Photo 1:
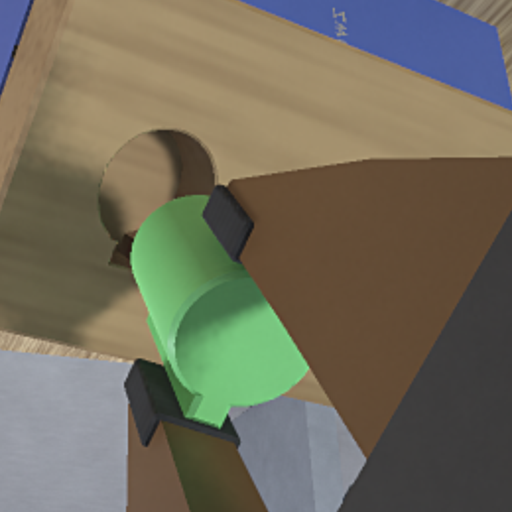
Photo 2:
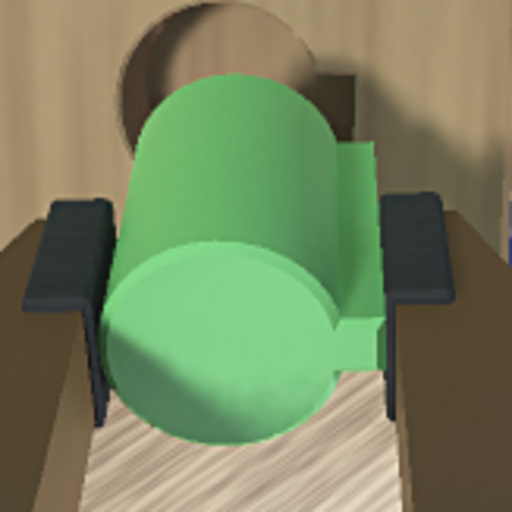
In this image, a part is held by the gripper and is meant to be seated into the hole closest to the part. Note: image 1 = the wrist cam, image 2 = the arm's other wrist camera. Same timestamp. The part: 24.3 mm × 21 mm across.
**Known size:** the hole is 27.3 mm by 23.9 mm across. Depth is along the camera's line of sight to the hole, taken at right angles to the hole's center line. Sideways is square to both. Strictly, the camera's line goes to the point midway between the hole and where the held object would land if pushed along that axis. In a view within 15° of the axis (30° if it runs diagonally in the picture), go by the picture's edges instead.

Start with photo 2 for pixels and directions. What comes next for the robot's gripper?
Tilt the part's rear end 7° to the left and 15° toward the top of the picture, pivoting on its leading end. Move the part 5.6 mm to the left and 2.0 mm toward the top of the picture. Then slide it straight in.

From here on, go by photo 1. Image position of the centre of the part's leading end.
[192, 252]

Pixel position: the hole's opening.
[158, 193]

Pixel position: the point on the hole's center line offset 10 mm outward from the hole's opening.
[184, 207]

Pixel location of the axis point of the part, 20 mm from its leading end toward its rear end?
[220, 300]

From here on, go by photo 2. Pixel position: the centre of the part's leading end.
[238, 165]

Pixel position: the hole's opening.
[221, 108]

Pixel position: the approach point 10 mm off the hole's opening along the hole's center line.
[204, 125]

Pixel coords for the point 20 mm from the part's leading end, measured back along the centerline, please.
[229, 265]

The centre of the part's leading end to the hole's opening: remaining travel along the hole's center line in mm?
20.4 mm

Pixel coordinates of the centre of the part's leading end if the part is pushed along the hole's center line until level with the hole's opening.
[269, 126]

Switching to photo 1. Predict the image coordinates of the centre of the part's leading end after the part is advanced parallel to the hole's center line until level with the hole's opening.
[139, 218]
